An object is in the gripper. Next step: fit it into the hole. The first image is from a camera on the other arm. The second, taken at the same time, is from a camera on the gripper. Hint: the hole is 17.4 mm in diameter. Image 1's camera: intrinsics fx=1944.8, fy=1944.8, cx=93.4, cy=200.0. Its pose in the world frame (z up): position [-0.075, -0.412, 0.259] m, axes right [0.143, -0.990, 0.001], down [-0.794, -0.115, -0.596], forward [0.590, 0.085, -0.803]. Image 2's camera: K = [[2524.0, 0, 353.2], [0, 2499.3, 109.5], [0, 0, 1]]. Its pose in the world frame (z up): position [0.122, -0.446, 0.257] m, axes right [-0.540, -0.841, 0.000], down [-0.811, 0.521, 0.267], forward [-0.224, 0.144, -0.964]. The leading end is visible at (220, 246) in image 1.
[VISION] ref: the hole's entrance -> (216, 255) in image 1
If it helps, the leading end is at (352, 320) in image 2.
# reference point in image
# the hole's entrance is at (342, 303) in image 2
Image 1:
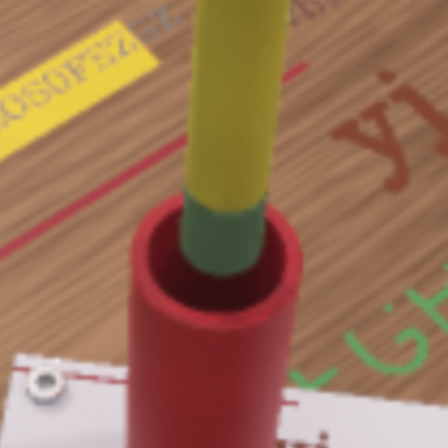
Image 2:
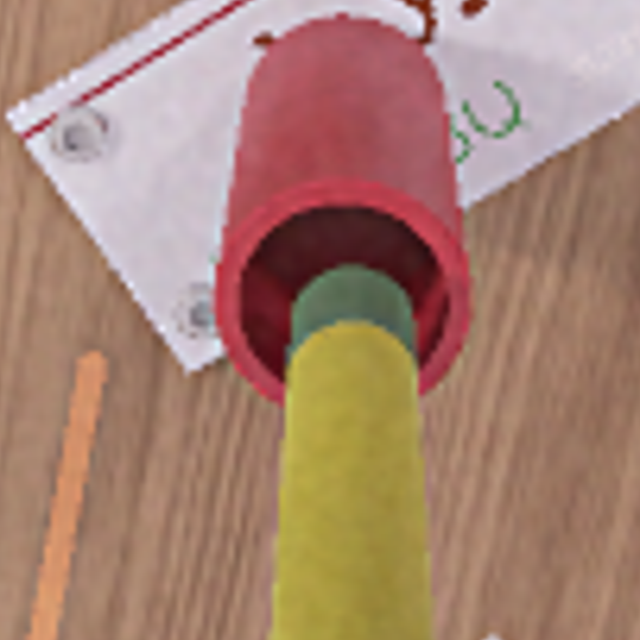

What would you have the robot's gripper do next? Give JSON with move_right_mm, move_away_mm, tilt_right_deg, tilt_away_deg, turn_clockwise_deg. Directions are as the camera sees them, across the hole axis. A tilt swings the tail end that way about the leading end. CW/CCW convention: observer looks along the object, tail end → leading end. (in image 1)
{"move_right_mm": -0.4, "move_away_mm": 0.7, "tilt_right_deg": 0, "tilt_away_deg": 0, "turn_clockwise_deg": 0}
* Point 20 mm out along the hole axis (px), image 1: (225, 155)
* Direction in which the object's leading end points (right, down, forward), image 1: [0.00, 0.59, 0.80]
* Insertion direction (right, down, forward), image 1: [0.00, 0.60, 0.80]
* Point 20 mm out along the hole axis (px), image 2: (341, 394)
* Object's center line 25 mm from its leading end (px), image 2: (352, 441)
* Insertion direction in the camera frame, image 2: [0.00, -0.27, 0.96]
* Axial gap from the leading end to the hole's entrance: 0.003 m
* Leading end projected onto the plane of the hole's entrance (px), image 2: (352, 307)
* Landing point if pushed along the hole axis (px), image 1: (219, 260)

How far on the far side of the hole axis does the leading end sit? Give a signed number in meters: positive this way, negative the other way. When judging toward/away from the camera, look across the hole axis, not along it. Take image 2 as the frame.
0.000
